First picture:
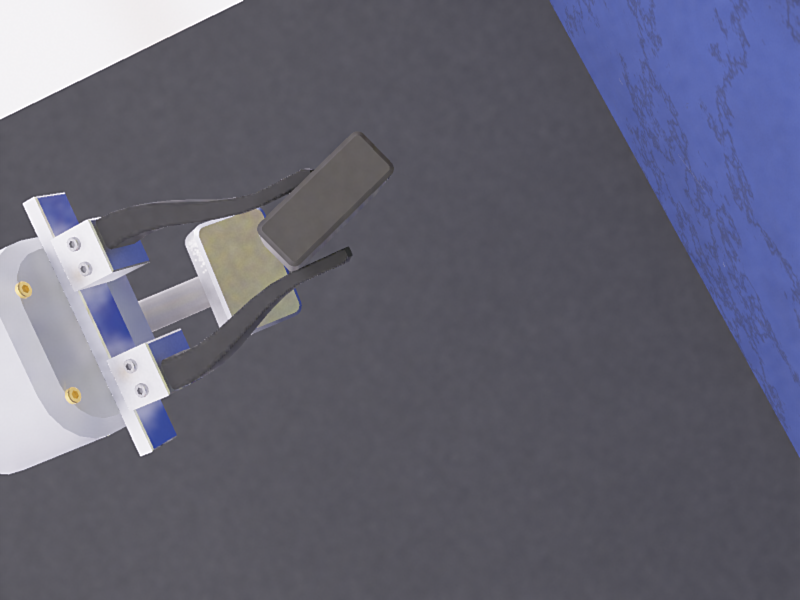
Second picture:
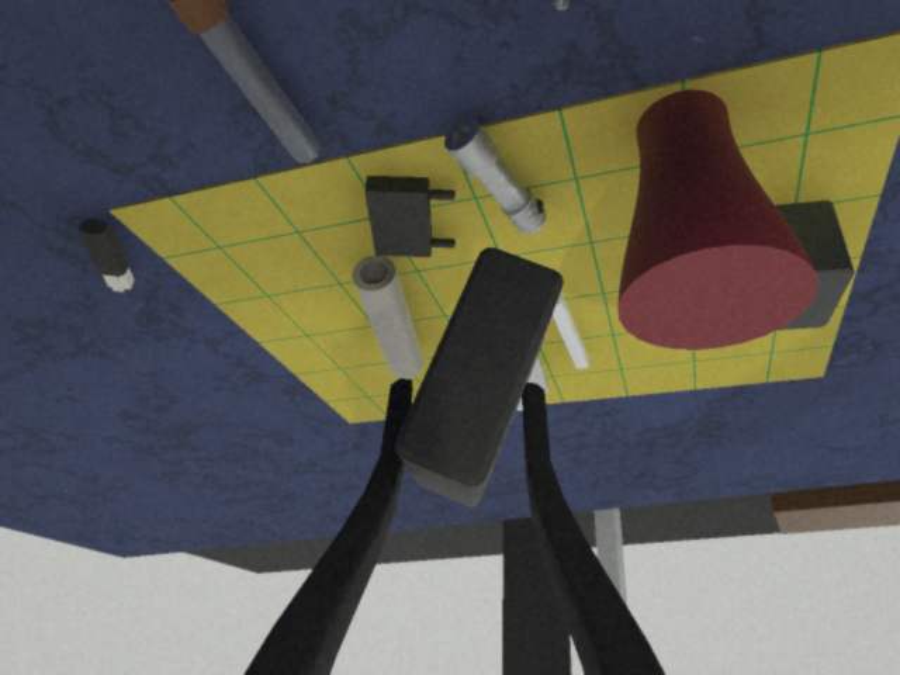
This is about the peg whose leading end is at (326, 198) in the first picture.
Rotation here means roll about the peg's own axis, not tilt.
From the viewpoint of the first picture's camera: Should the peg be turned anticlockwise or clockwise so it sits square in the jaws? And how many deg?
Clockwise, 21°
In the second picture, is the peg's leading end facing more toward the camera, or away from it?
Away
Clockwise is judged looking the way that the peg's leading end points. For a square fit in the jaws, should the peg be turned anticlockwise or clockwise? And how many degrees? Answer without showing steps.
Anticlockwise, 21°
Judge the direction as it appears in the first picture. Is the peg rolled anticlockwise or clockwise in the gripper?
Anticlockwise
